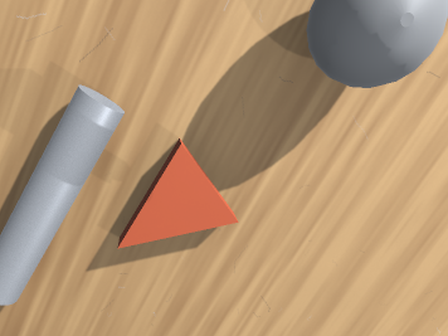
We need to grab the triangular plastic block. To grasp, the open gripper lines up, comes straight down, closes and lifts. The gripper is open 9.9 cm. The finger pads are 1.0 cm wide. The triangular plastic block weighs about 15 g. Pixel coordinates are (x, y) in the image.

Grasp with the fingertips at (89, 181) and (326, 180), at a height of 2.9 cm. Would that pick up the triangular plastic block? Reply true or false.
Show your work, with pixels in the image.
Way in: clear.
Between the pads: nothing. They close 1.6 cm short of it.
Answer: false
